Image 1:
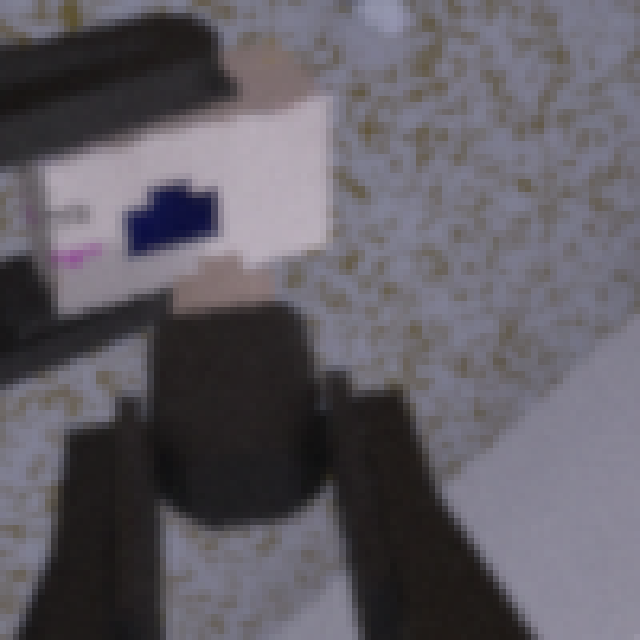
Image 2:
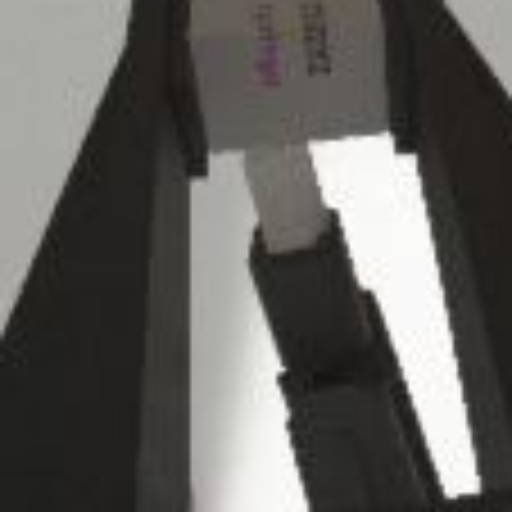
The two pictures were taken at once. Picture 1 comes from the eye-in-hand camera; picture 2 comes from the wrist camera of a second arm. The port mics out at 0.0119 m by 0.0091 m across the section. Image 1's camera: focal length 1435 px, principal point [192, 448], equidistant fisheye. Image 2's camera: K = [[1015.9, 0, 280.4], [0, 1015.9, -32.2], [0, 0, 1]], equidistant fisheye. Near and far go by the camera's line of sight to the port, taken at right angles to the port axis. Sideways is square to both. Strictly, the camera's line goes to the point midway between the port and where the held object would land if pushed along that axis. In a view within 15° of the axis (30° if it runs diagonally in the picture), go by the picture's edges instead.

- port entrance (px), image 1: [172, 223]
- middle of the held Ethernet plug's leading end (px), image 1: [224, 295]
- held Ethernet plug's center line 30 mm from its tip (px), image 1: [239, 435]
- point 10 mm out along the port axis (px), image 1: [200, 266]
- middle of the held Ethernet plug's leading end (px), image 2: [266, 142]
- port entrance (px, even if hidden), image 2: [283, 79]
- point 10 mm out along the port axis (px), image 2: [290, 137]
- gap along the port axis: 11.9 mm
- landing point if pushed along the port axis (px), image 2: [256, 73]
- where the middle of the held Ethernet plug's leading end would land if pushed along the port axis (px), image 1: [190, 243]
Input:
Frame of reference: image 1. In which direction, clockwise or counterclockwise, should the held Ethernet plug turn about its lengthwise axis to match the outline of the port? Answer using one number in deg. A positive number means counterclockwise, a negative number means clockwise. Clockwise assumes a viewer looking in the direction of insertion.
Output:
-1.6
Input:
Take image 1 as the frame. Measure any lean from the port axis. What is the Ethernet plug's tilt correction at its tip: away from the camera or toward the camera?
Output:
The tip needs 15.2° toward the camera.
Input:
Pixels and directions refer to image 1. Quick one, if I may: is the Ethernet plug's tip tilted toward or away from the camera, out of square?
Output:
Away
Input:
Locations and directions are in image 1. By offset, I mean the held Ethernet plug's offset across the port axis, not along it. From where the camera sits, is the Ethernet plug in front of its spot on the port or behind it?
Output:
behind
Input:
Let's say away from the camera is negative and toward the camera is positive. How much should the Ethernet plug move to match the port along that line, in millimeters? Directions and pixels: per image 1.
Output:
+4.1 mm
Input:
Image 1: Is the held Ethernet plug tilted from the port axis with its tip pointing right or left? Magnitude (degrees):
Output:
right, 12.4°
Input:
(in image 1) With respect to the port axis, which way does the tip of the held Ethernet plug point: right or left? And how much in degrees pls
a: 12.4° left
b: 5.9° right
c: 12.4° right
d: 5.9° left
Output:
c
